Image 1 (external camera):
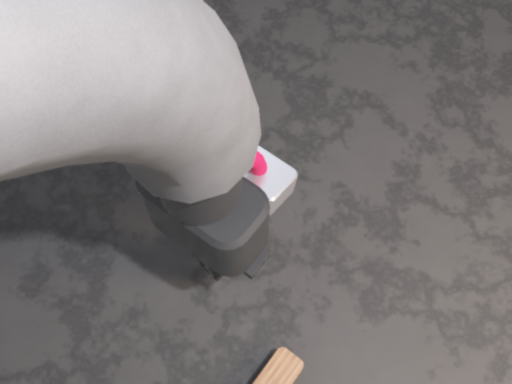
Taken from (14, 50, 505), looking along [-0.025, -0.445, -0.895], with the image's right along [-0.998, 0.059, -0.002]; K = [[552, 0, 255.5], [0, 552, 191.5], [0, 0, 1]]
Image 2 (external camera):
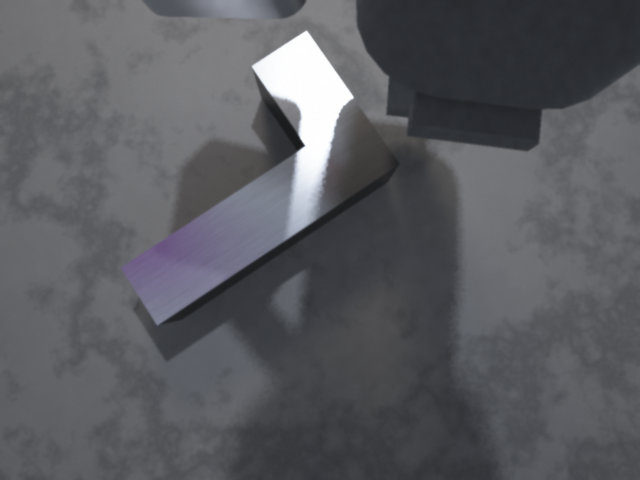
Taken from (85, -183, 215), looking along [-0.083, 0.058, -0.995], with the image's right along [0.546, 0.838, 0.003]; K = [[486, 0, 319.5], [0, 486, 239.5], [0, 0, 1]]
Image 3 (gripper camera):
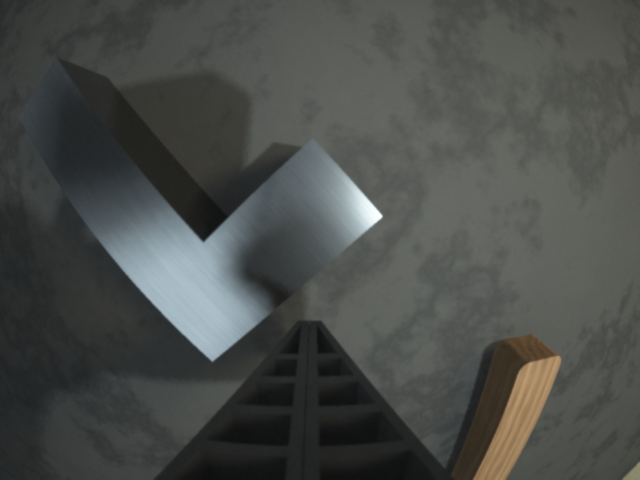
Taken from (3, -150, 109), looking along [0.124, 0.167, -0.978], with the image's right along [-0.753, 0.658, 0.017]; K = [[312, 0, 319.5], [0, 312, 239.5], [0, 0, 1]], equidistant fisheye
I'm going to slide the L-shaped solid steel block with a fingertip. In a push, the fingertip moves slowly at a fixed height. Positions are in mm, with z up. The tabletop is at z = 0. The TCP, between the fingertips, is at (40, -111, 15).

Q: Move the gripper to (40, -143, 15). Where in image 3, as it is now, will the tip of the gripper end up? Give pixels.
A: (242, 270)

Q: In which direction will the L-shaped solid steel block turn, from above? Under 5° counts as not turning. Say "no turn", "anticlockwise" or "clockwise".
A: no turn

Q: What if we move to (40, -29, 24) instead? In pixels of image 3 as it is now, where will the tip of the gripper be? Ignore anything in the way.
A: (435, 456)

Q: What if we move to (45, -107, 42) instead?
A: (305, 403)
